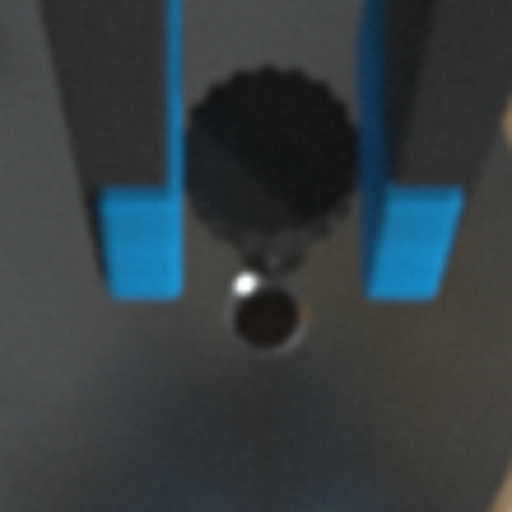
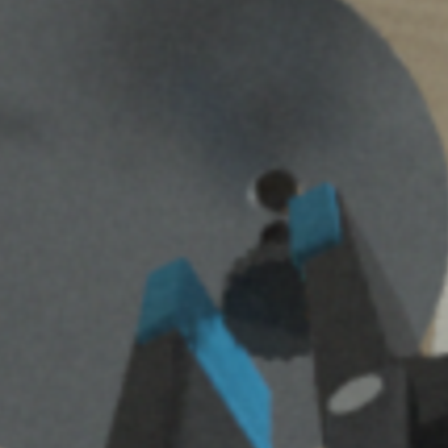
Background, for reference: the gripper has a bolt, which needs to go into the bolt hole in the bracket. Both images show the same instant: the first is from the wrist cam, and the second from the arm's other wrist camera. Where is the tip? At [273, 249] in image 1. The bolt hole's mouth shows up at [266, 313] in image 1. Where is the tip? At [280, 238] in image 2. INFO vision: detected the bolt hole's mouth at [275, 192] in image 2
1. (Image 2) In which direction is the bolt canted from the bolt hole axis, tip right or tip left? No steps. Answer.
right
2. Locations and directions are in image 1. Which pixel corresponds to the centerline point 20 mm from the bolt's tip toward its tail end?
[270, 163]
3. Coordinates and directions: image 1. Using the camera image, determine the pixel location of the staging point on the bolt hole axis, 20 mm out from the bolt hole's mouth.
[273, 241]
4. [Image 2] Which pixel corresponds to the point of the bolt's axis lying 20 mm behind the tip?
[278, 301]
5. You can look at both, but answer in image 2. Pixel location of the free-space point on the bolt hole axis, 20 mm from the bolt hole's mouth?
[279, 241]
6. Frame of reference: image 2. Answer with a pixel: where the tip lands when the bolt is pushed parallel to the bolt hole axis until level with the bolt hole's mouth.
[276, 193]
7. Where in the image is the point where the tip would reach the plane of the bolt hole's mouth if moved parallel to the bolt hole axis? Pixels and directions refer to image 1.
[267, 316]
